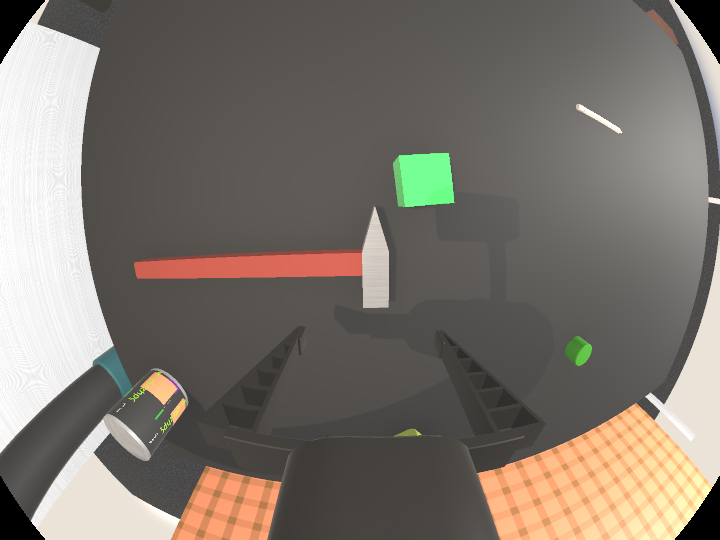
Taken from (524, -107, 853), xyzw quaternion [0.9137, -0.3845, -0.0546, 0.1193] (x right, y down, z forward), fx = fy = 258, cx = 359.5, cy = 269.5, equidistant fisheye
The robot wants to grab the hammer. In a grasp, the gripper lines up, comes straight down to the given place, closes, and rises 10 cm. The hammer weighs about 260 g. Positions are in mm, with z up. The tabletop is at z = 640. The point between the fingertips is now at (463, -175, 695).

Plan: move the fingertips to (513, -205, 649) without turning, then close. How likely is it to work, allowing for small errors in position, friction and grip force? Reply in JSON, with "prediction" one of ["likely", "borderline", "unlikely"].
{"prediction": "unlikely"}

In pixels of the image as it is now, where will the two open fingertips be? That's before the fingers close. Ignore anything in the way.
(381, 292) and (480, 295)

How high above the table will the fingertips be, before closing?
9 mm
